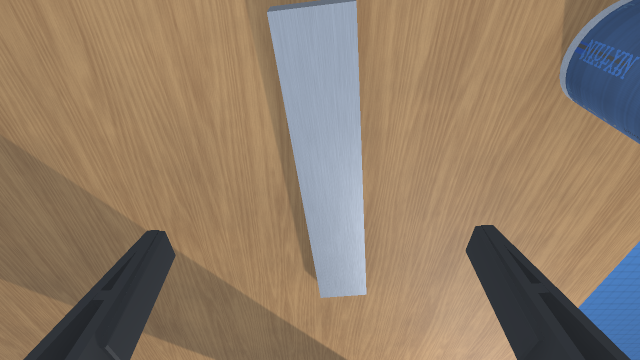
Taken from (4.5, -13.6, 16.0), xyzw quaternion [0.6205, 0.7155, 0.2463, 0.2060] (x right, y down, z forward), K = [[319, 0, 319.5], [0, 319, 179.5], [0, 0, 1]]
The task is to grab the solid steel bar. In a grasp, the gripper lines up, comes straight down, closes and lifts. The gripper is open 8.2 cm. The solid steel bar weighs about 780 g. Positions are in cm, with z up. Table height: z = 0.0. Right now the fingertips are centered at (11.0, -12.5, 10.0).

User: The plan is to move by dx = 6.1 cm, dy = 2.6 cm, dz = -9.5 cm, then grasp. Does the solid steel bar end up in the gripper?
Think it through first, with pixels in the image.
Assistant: Open fingertips: (279, 196) and (408, 194)
Their height above the table: 0.5 cm
Way in: clear.
The fingers overlap it by 0.8 cm from their tips.
Width at the pads: 3.7 cm
Once gripped, the pads press on it about 5° from head-on.
Weight: about 780 g
Center of mass: (332, 192), 0.4 cm horizontally from the middle of where it's gripped
The pads can hold that.
Answer: Yes.
